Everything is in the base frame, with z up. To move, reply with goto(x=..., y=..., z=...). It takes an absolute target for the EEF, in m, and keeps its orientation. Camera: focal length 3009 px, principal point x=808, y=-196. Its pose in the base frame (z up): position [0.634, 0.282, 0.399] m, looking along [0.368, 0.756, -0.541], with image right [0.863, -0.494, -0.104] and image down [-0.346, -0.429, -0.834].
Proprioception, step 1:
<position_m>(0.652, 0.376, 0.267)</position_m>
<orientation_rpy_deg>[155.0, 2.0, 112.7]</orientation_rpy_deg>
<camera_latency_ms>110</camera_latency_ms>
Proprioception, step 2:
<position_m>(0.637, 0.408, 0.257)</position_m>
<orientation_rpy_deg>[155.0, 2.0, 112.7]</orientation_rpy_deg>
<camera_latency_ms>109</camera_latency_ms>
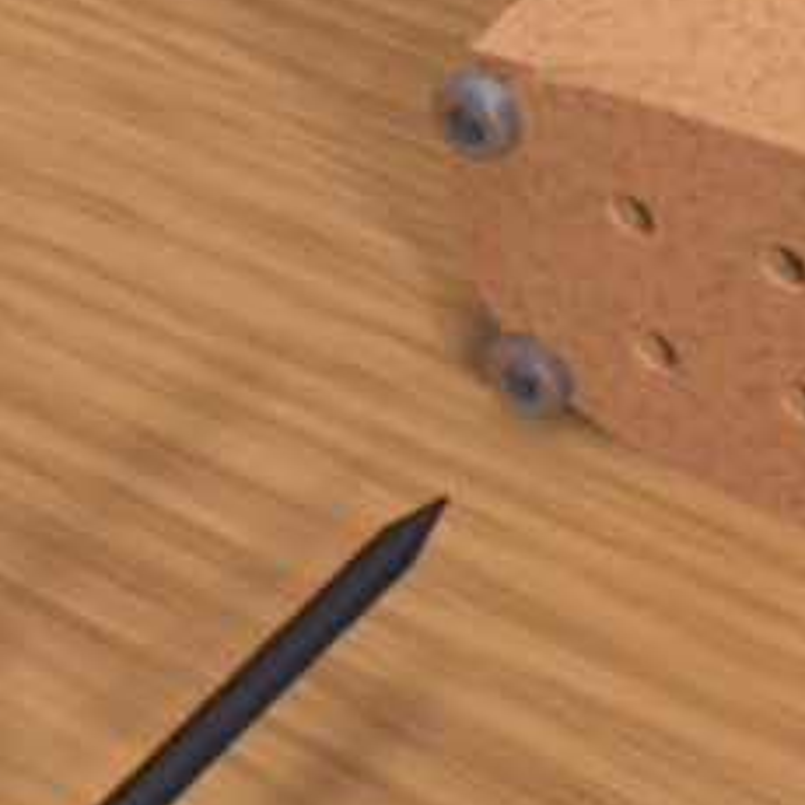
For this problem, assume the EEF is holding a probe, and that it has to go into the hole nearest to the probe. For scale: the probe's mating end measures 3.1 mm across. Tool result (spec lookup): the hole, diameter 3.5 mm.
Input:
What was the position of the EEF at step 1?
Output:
(0.652, 0.376, 0.267)

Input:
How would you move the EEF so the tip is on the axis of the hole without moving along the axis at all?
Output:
goto(x=0.636, y=0.409, z=0.261)
